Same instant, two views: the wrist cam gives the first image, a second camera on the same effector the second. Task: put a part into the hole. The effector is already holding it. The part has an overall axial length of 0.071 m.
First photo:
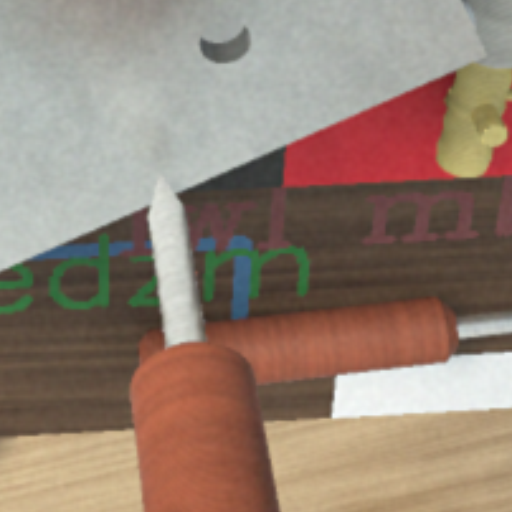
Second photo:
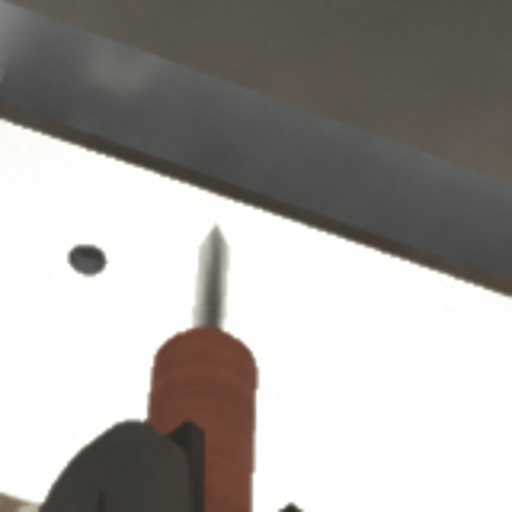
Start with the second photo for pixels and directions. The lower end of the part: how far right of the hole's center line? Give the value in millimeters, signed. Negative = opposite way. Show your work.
Tip at (216, 223), hole at (87, 259)
Gap along the axis ≈ 0.6 mm
Pushed straight in, it lands at (217, 220)
Its miss has a component of 118.9 px right
Scale that way ≈ 9.3 px/mm
Offset = 118.9 / 9.3 = 12.8 mm
Answer: +12.8
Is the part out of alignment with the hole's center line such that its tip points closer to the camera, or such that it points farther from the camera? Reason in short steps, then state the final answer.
If it were straight, the part would be seen about 35° from end-on
It's seen about 33° from end-on
Its back end leans 35 - 33 = 2° closer to the camera, so its tip points farther from the camera
Answer: Farther
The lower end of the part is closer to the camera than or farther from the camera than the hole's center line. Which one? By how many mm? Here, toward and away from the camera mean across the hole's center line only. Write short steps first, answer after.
The second photo: tip at (216, 223), hole at (87, 259)
The first photo: tip at (161, 177), hole at (225, 42)
Let g be the gap along the axis, d the offset away from the second photo's camera, and s the offset to the right in the second photo
s ≈ 12.8 mm
In the second photo it looks -7.1 mm out along the axis: 0.6 g + 0.8 d - 0.05 s = -7.1
In the first photo it looks 10.6 mm out along the axis: 0.58 g - 0.76 d + 0.29 s = 10.6
Solving: g = 0.7 mm, d = -8.6 mm
Answer: 8.6 mm closer
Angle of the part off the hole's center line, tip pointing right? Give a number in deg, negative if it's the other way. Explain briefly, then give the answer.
Tip at (216, 223)
30 mm back along its center line: (202, 403)
If it were straight, that would be at (187, 408)
The difference has a component of 13.3 px right
At about 10.91 px/mm, that's 13.3 / 10.91 = 1.2 mm
Its back end leans asin(1.2 / 30) = 2° that way, so its tip points left
Answer: -2
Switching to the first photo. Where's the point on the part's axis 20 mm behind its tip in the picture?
(185, 338)
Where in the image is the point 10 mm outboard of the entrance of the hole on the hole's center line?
(243, 110)
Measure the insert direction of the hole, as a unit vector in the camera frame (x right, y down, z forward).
[-0.07, -0.55, 0.83]
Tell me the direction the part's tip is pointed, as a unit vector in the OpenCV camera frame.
[-0.05, -0.59, 0.80]
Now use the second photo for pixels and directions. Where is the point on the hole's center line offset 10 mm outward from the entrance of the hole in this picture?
(73, 315)
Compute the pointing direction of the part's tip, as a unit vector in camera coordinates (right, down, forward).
[0.06, -0.60, 0.80]
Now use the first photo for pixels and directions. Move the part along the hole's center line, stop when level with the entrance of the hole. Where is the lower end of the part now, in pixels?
(160, 173)
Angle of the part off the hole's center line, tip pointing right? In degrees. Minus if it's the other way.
+1
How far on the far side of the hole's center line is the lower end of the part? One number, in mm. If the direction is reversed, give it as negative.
+13.1
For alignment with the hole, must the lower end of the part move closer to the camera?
Yes
